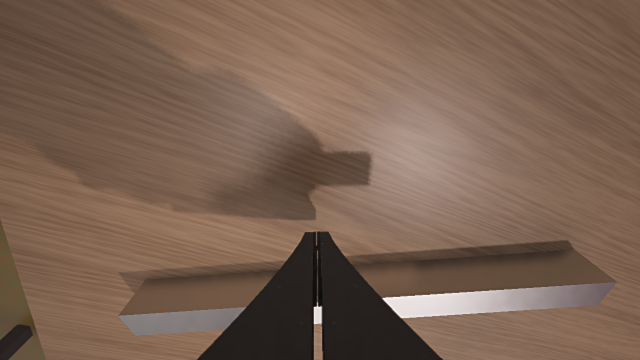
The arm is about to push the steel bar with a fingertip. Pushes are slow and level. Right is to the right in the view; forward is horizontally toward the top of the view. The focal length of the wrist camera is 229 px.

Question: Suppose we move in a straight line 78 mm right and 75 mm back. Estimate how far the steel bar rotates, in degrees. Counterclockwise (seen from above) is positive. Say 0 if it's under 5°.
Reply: -19
